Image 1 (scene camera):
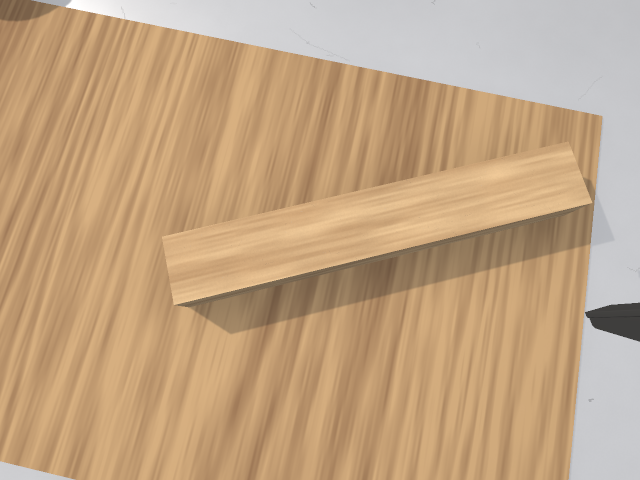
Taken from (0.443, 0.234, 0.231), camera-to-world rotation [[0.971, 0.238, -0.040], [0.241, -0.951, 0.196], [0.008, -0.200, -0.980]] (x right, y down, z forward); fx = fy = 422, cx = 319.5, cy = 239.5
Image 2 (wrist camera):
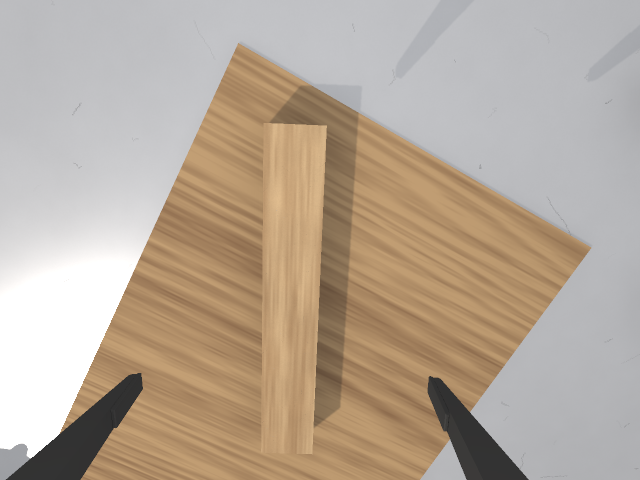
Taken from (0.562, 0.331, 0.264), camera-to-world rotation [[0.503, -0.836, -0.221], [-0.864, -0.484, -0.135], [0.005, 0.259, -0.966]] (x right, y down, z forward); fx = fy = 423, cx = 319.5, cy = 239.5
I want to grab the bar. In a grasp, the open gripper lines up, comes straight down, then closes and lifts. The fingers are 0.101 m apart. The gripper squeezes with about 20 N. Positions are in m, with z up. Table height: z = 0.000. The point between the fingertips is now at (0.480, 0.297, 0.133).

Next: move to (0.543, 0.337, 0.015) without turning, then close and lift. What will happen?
It's held firmly, and lifts cleanly.

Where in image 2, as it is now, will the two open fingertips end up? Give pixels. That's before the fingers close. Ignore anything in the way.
(205, 148) and (380, 151)
